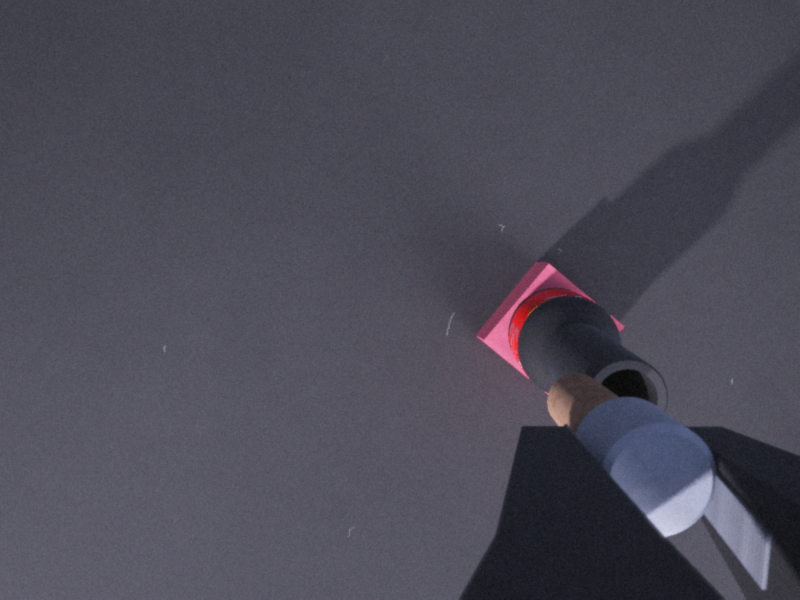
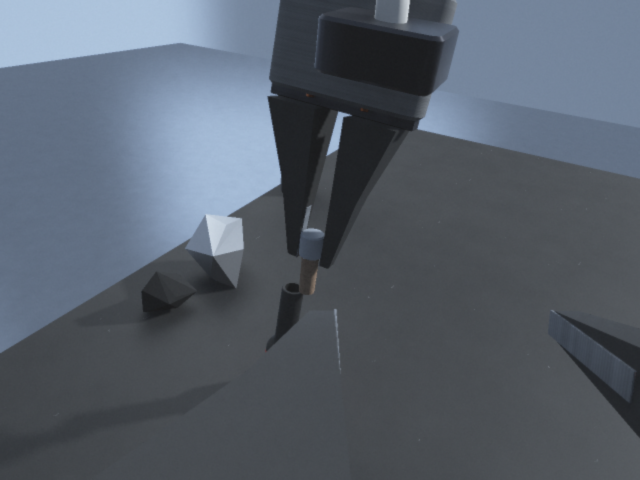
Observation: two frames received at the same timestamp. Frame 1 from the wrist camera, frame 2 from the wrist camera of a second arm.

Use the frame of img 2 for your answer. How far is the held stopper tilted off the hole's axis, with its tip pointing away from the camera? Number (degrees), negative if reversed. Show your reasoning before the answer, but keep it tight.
If it were straight, the held stopper would be seen about 55° from end-on
It's seen about 56° from end-on
Its back end leans 56 - 55 = 1° away from the camera, so its tip points towards the camera
Answer: -1
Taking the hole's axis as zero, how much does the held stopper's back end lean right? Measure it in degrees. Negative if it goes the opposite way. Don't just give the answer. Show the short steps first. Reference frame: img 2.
Tip at (306, 290)
30 mm back along its center line: (310, 253)
If it were straight, that would be at (312, 254)
The difference has a component of 2.2 px left
At about 1.48 px/mm, that's 2.2 / 1.48 = 1.5 mm
Its back end leans asin(1.5 / 30) = 3° that way, so its tip points right
Answer: -3
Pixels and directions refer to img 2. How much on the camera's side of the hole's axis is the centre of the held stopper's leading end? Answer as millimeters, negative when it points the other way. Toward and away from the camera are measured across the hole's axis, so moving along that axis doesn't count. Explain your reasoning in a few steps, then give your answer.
Img 2: tip at (306, 290), hole at (293, 287)
Img 1: tip at (575, 400), hole at (626, 399)
Let g be the gap along the axis, d the offset away from img 2's camera, and s the offset to the right in img 2
s ≈ 9.6 mm
In img 2 it looks -0.6 mm out along the axis: 0.82 g + 0.57 d - 0.01 s = -0.6
In img 1 it looks -6.6 mm out along the axis: 0.34 g + 0.84 d - 0.41 s = -6.6
Solving: g = 2.2 mm, d = -4.1 mm
Answer: 4.1
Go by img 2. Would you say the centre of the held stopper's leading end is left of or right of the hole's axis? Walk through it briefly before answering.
Tip at (306, 290), hole at (293, 287)
Gap along the axis ≈ 2.3 mm
Pushed straight in, it lands at (306, 293)
Its miss has a component of 13.5 px right
Scale that way ≈ 1.41 px/mm
Offset = 13.5 / 1.41 = 9.6 mm
Answer: Right
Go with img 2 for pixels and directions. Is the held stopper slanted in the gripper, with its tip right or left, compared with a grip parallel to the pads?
Right
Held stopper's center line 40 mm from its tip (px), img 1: (647, 470)
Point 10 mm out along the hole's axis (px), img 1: (641, 412)
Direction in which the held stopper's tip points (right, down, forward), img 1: [-0.04, -0.12, 0.99]
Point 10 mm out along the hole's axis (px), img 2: (295, 276)
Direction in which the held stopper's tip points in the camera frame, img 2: [-0.11, 0.88, 0.46]
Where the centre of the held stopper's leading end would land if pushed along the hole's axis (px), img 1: (573, 398)
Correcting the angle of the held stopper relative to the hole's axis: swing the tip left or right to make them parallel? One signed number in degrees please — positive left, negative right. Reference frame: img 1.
-3
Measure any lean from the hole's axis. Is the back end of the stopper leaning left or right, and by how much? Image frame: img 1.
Right, 3°
